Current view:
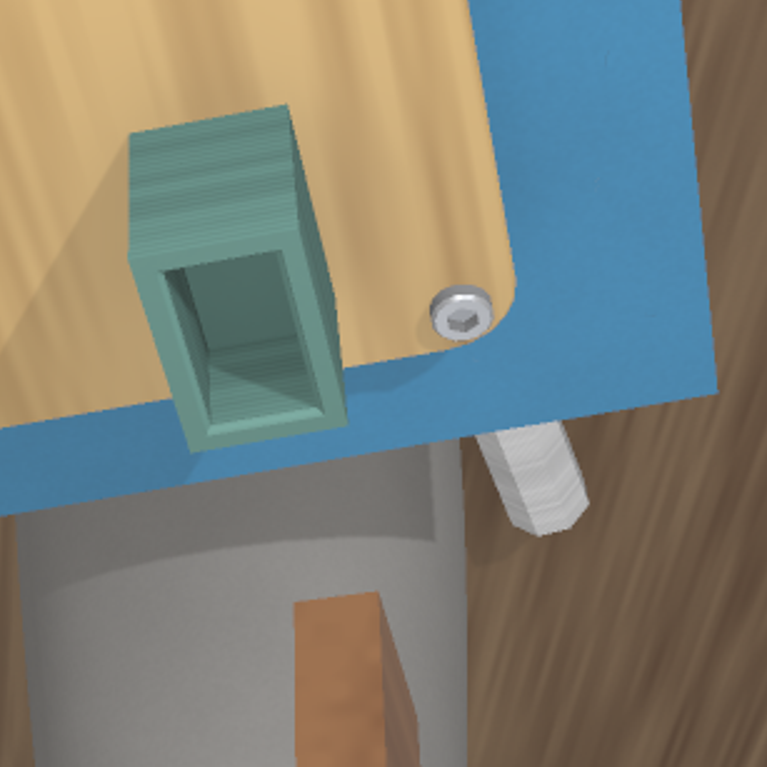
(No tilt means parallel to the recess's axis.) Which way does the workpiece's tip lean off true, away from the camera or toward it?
Toward
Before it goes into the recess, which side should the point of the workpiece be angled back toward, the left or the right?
It should be angled back toward the left.
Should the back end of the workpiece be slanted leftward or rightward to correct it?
It should be slanted rightward.
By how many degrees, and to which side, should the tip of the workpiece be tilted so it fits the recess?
3° to the left
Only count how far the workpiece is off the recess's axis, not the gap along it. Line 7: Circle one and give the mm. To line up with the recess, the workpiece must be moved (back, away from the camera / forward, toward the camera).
Back, away from the camera, 9.7 mm
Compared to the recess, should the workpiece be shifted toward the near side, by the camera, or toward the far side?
Toward the far side, 9.7 mm.
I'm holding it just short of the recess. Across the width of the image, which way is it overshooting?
To the right.
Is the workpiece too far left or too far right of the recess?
right
